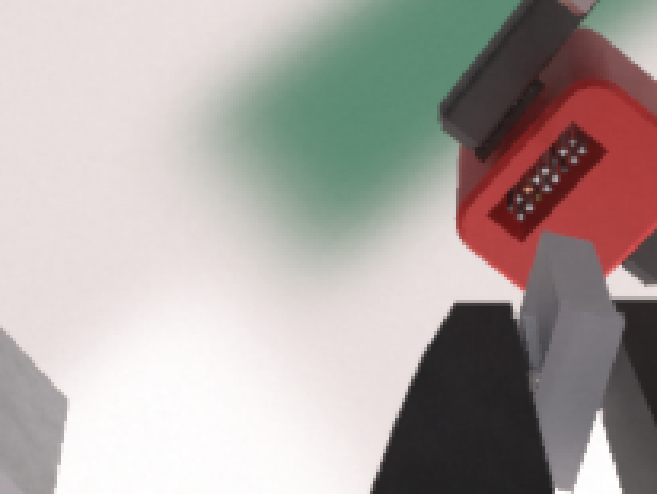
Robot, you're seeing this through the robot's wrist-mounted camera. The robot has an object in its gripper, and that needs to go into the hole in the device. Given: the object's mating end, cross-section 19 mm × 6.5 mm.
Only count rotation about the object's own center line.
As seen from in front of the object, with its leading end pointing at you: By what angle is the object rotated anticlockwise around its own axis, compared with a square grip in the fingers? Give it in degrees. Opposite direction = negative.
14.7
